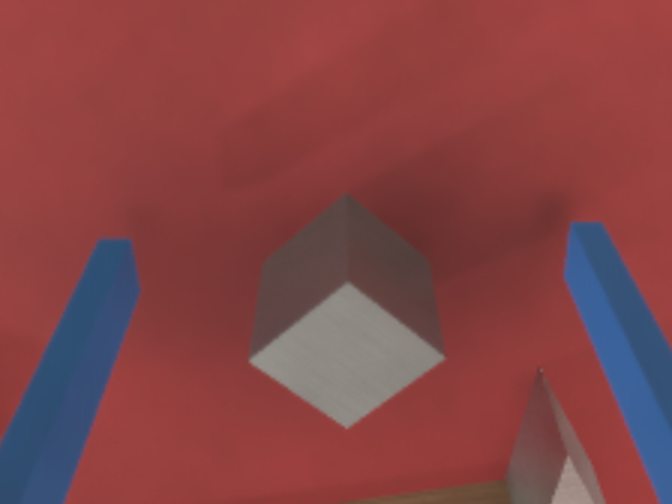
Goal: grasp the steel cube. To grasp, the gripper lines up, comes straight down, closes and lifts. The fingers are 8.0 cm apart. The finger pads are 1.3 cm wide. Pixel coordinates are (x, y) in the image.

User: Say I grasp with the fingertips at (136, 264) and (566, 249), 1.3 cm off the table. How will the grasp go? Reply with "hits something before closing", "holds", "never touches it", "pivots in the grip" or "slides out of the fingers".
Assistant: slides out of the fingers
